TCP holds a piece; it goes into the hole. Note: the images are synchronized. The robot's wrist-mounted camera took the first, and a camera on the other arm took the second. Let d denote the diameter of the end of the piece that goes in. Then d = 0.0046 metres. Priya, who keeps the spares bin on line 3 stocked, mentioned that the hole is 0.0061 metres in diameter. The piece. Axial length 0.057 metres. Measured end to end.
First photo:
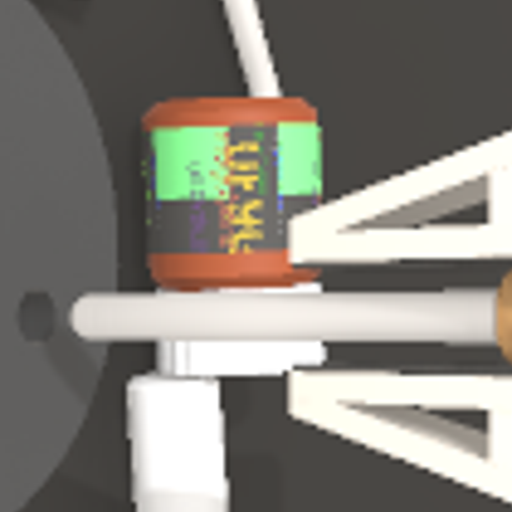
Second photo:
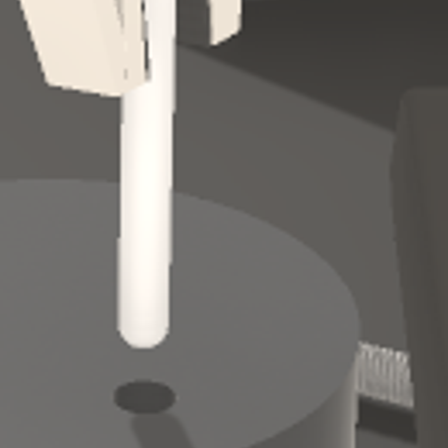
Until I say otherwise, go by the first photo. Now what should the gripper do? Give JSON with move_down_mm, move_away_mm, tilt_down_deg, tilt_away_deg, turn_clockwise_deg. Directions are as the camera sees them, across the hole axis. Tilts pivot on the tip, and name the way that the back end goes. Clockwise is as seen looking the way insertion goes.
{"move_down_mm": 0.0, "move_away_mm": 0.3, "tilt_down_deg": 0, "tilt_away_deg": 0, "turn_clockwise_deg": 0}
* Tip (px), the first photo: (76, 316)
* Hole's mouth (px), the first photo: (36, 316)
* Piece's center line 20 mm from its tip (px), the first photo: (237, 316)
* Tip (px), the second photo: (142, 344)
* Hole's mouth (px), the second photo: (144, 397)
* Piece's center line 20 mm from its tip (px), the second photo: (146, 152)
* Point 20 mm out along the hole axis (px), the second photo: (148, 207)
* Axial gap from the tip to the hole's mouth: 6 mm
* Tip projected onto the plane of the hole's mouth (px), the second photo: (142, 396)
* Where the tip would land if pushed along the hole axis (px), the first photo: (35, 316)
